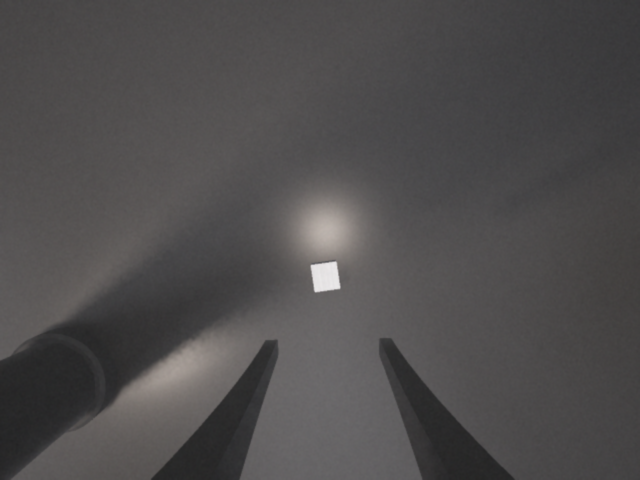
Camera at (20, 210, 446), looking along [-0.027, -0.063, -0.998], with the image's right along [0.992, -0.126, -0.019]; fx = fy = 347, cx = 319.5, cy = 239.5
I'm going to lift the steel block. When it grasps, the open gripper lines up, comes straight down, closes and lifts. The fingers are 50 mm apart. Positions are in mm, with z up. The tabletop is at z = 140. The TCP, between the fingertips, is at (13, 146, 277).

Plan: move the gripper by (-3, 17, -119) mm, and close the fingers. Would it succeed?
No.
